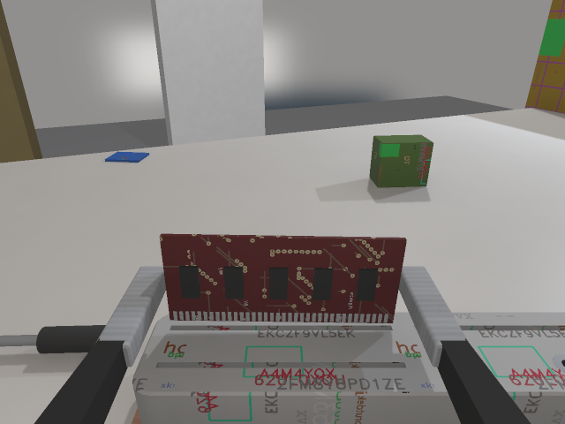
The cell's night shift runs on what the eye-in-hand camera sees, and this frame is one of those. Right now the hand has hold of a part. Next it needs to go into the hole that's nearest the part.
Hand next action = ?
It's lined up and straight, so push it straight in.

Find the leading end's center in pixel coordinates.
[281, 320]

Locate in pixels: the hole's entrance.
[281, 327]

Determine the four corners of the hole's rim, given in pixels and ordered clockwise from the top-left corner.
[174, 325], [388, 325], [389, 330], [172, 330]

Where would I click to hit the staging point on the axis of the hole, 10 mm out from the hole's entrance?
[281, 304]

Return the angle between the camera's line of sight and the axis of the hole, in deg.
49°

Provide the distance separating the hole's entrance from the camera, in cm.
14.1 cm

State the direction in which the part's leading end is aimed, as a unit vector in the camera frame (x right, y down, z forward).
[-0.02, 0.91, 0.42]

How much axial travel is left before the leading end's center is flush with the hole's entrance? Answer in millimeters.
3.0 mm

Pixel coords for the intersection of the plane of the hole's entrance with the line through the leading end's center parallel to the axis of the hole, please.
[281, 327]

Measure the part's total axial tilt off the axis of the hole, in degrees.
1°
